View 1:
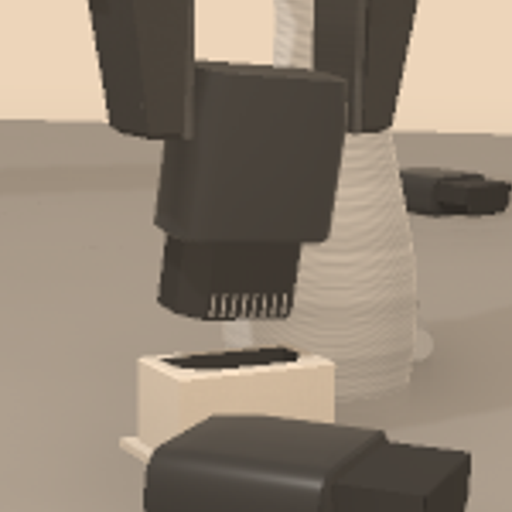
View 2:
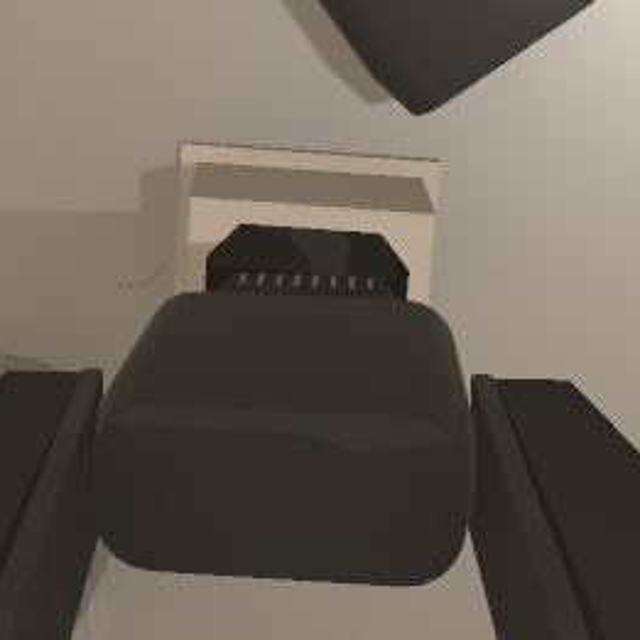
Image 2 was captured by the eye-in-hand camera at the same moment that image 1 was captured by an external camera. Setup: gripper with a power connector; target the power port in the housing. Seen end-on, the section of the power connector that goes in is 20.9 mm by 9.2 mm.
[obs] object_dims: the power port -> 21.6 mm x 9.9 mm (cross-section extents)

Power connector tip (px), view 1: (231, 311)
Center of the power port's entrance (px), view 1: (236, 359)
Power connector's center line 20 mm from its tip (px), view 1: (249, 183)
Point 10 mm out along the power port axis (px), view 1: (238, 294)
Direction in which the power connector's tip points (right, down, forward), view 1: [-0.15, 0.95, 0.27]
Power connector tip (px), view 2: (306, 320)
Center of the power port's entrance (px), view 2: (307, 273)
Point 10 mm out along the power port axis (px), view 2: (308, 313)
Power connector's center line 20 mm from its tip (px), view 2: (293, 397)
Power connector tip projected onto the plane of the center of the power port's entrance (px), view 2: (306, 291)
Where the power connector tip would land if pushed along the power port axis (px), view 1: (230, 356)

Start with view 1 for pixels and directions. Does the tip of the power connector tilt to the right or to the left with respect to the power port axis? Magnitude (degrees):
7° left

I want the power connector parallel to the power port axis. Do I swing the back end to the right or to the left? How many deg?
7° left

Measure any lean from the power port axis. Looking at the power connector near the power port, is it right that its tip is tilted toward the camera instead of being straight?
No

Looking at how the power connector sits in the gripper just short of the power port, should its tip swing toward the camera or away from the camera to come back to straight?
Its tip should swing 4° toward the camera.

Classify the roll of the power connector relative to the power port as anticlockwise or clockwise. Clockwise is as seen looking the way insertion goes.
Anticlockwise

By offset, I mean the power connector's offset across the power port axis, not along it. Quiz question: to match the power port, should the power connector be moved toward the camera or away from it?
Toward it

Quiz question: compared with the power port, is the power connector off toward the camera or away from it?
Away from it
